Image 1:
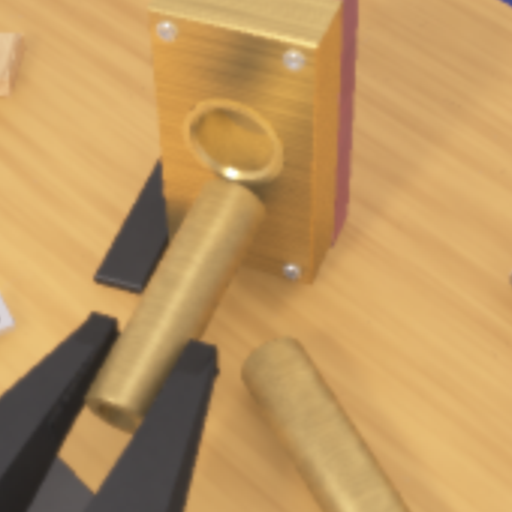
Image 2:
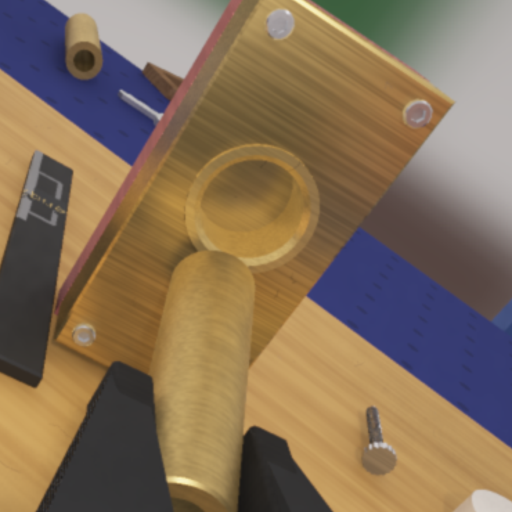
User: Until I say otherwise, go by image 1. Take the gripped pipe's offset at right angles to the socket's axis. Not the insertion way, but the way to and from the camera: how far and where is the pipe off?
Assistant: 16 mm too far from the camera
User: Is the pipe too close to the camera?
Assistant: No.
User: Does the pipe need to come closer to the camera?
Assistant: Yes.
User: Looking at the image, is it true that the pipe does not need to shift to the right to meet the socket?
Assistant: Yes
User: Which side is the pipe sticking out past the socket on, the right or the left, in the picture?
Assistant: right
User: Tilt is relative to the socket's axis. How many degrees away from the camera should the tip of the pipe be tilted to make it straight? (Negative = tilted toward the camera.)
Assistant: 10°
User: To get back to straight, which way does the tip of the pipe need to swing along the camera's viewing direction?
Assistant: Away from the camera
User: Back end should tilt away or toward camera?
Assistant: toward
